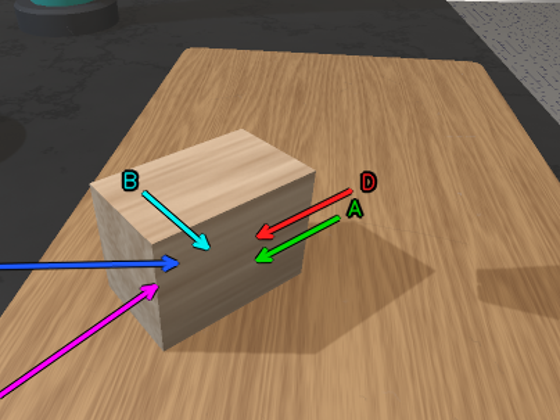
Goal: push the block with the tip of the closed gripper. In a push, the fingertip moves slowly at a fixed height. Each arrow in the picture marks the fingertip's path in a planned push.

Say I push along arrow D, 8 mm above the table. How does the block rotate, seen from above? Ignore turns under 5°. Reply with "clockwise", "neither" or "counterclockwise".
neither

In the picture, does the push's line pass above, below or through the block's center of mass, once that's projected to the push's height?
Through it

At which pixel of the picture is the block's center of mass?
[205, 232]

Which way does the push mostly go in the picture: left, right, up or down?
left

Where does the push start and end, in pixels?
From [349, 191] to [259, 236]
